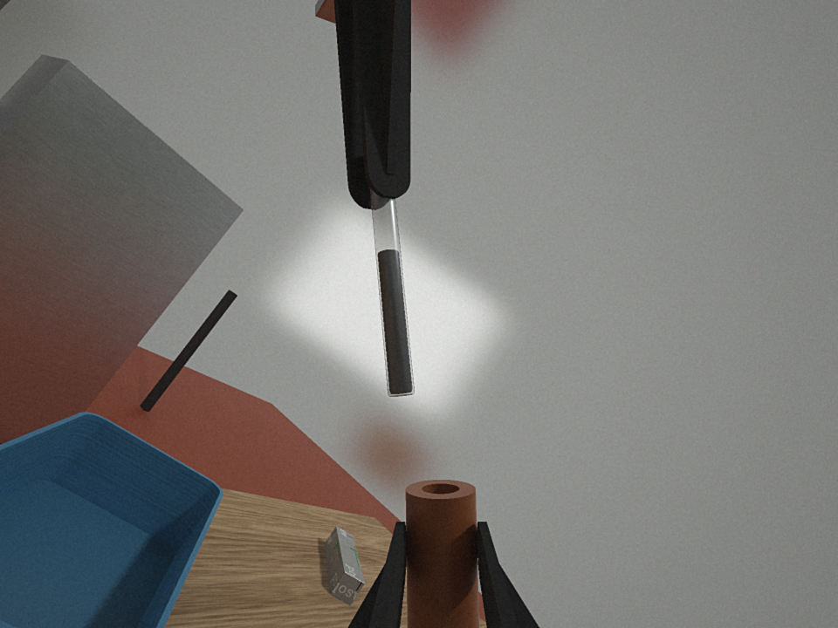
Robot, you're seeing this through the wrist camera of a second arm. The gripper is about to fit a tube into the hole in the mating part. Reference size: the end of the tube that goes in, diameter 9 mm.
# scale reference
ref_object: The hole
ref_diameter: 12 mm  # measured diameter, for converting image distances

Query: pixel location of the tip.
(401, 395)
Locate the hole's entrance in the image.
(440, 488)
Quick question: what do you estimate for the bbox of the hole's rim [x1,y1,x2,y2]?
[421, 483, 459, 493]
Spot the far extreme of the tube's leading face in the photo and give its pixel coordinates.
(402, 396)
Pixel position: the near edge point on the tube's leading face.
(400, 394)
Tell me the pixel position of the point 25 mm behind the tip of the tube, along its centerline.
(394, 321)
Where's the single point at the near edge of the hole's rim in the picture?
(441, 494)
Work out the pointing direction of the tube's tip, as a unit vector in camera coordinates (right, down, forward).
[0.10, 0.97, -0.23]
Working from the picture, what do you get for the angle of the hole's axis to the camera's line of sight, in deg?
75°
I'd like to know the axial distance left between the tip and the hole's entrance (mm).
29 mm
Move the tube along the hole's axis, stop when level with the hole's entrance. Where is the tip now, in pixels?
(402, 487)
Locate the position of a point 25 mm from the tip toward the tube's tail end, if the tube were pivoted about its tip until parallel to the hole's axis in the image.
(400, 319)
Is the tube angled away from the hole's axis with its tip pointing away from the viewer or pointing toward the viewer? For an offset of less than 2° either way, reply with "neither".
toward
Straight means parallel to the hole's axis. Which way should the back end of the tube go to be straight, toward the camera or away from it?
Toward the camera, by 8°.
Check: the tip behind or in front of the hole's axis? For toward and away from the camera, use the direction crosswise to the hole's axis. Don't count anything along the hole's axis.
behind
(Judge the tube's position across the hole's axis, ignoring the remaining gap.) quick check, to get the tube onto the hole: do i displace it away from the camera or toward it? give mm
toward the camera, 2 mm
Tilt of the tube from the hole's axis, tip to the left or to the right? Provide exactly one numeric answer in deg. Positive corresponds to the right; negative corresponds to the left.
5
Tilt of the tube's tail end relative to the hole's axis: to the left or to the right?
left
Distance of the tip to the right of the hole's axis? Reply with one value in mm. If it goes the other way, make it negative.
-12
